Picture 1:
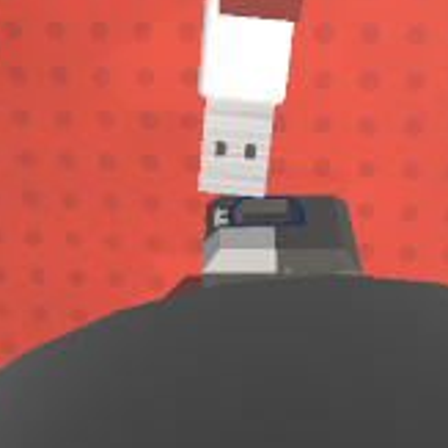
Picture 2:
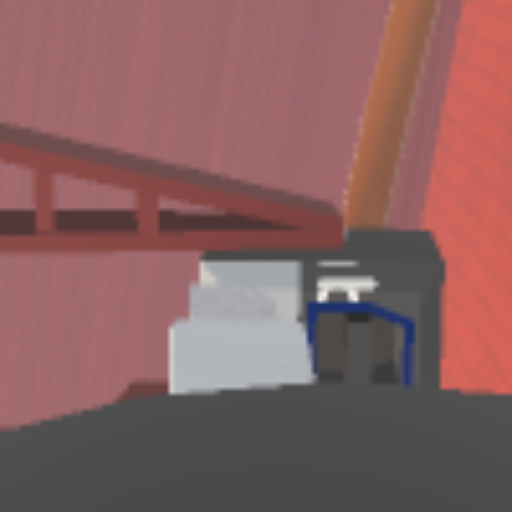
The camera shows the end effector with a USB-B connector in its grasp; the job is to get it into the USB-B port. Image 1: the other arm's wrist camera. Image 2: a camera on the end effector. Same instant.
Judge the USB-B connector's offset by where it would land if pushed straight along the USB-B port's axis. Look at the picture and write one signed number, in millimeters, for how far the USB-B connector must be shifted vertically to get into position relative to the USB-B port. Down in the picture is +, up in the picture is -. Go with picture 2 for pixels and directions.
+4.7 mm
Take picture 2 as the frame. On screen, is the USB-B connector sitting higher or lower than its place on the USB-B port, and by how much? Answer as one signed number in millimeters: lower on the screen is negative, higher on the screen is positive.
+4.7 mm
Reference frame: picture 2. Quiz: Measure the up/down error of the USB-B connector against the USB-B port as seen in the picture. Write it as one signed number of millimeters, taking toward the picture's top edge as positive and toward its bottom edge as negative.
+4.7 mm
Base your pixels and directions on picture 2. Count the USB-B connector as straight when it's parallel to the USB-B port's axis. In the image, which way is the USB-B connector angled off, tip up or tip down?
Tip up
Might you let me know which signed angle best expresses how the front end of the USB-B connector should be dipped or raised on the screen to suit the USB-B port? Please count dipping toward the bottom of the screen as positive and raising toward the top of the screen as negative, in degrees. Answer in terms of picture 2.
+6°
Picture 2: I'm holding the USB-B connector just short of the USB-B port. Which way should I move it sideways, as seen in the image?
Right.
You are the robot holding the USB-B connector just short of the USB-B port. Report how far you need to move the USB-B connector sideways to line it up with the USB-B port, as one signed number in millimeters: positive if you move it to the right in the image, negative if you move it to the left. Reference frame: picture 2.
+11.2 mm
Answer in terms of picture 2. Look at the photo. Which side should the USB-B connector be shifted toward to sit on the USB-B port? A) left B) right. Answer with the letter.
B
